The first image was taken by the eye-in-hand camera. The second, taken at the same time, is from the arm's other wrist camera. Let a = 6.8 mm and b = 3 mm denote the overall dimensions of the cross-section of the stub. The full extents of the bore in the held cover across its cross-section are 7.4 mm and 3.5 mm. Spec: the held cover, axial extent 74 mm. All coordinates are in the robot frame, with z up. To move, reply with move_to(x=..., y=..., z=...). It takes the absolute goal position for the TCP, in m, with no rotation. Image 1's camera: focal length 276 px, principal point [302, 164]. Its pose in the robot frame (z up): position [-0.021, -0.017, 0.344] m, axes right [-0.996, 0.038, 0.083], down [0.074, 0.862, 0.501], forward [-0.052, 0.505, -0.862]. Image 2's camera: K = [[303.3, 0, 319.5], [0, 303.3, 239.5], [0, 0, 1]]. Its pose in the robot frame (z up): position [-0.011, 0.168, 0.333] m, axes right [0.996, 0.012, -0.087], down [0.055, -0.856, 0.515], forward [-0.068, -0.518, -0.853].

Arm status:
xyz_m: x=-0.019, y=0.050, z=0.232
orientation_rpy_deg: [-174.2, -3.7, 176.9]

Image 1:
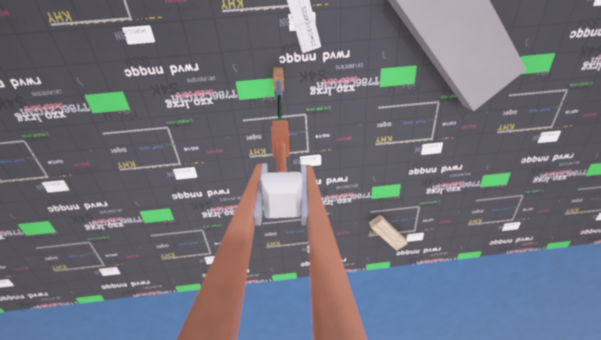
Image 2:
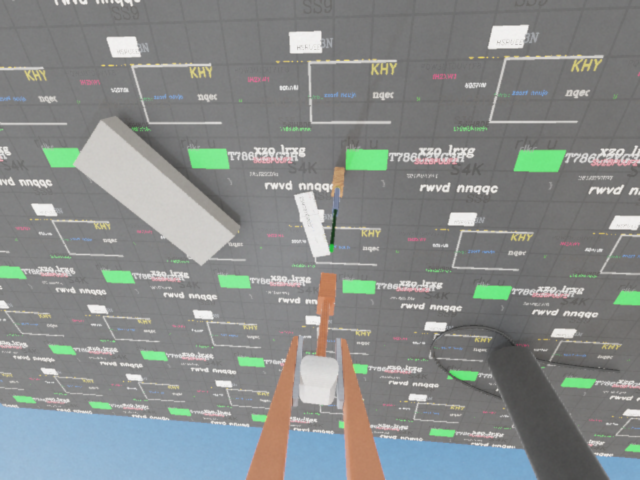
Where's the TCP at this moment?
x=-0.019, y=0.050, z=0.232
